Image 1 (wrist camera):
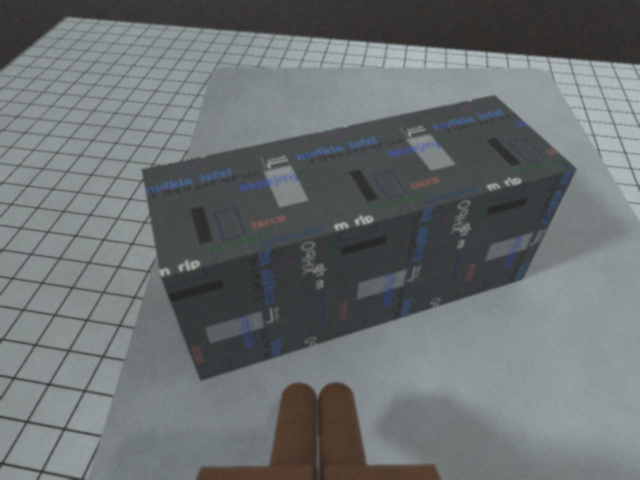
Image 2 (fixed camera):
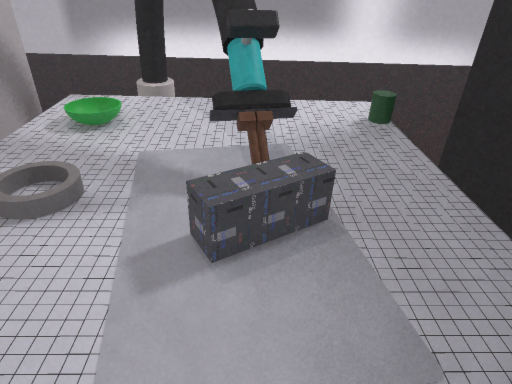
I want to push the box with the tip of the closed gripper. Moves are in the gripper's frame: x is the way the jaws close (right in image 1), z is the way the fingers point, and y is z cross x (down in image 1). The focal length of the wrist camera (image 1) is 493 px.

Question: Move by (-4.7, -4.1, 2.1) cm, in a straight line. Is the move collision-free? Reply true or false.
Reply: false

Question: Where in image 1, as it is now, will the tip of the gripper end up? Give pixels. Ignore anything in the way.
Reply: (177, 267)

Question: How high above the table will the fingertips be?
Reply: 5.4 cm
